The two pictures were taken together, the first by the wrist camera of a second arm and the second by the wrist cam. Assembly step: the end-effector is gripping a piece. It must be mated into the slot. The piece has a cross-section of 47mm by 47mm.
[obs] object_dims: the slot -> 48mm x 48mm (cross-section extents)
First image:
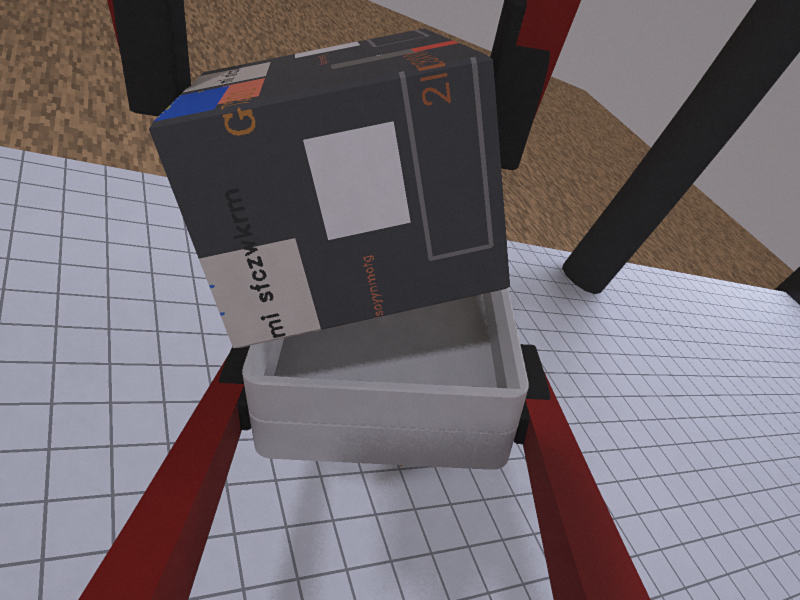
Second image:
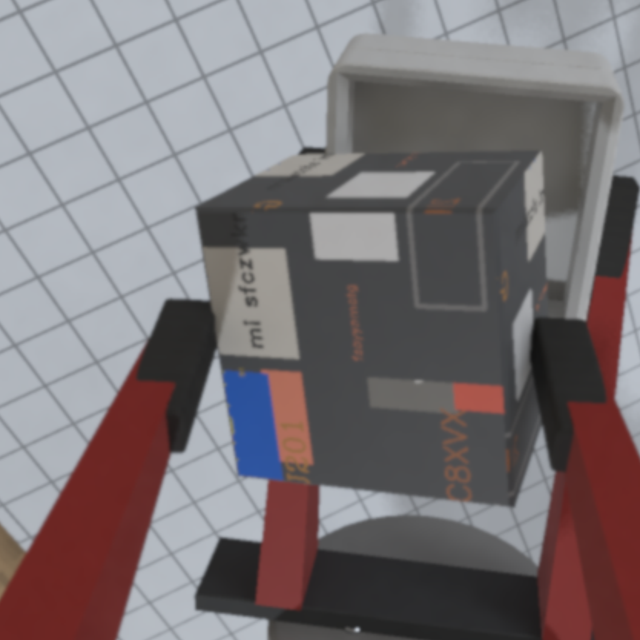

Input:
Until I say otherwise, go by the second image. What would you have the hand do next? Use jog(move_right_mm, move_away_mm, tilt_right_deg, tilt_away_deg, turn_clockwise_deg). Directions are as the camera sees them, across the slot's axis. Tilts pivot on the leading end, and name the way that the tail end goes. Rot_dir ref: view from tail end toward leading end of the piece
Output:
jog(6.1, -7.2, 13, 7, 10)
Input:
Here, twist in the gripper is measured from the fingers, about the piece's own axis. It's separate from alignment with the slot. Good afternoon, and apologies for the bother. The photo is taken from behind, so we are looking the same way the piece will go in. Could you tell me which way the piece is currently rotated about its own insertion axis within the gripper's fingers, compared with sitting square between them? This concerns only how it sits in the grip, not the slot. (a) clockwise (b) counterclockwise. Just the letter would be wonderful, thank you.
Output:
b
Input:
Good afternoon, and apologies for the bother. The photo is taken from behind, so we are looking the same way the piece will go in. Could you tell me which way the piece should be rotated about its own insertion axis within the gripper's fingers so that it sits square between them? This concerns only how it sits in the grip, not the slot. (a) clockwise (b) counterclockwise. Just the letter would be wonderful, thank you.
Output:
a
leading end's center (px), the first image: (361, 260)
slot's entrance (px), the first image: (390, 298)
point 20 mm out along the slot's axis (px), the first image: (394, 222)
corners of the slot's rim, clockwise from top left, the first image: (301, 236), (485, 247), (509, 381), (262, 368)
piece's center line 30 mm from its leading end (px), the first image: (327, 109)
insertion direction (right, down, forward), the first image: [-0.05, 0.79, 0.62]
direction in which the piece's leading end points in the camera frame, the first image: [0.16, 0.85, 0.51]
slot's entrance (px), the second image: (462, 210)
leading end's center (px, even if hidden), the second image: (422, 273)
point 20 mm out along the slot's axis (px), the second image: (458, 257)
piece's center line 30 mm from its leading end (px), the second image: (368, 338)
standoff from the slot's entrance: 0.0150 m
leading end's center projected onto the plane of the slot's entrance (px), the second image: (428, 238)
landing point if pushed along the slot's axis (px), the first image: (360, 317)
